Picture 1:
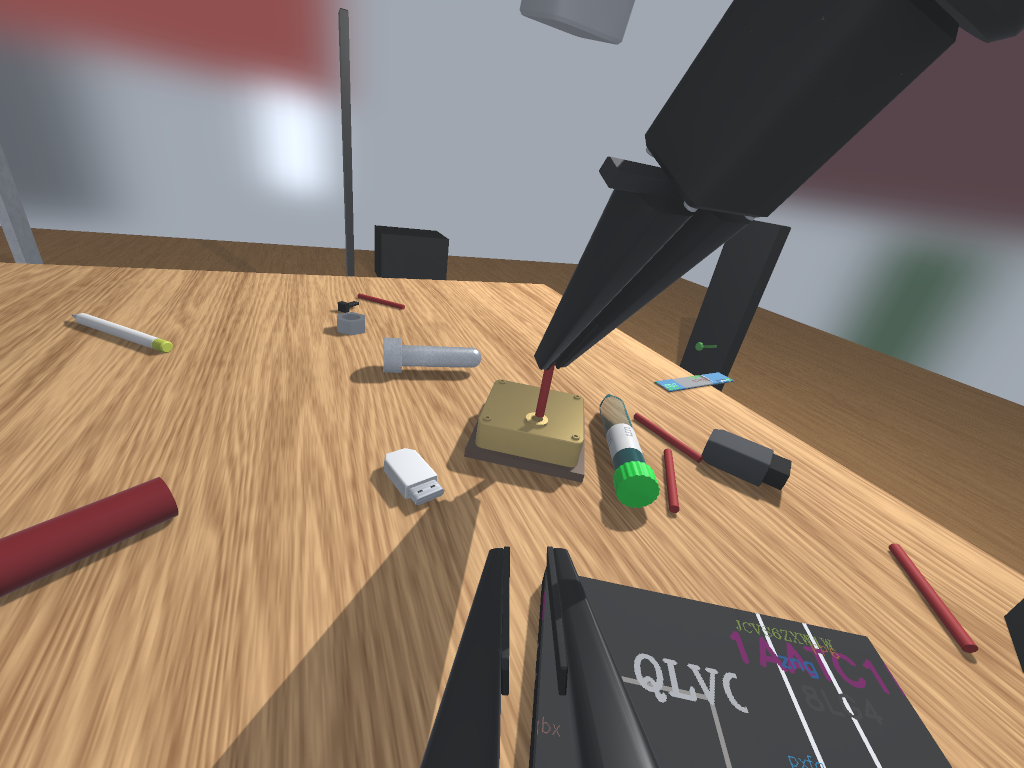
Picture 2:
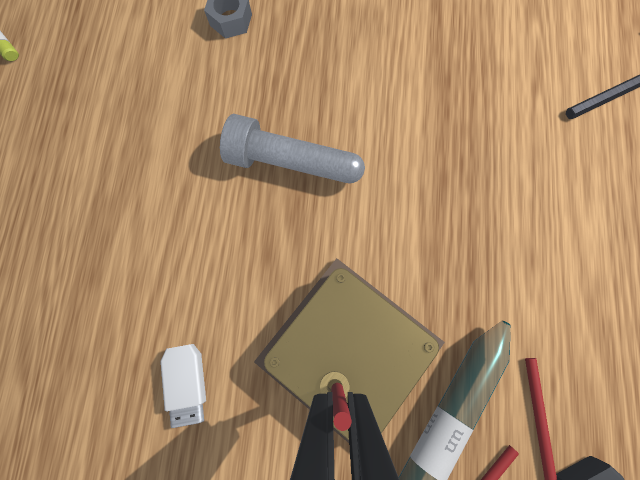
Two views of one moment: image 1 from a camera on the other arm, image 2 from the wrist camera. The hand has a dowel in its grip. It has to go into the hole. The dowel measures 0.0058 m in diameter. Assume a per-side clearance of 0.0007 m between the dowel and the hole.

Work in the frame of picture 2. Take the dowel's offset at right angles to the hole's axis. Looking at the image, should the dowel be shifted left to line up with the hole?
Yes
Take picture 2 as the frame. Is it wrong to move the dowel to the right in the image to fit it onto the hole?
Yes
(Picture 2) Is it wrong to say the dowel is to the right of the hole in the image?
No
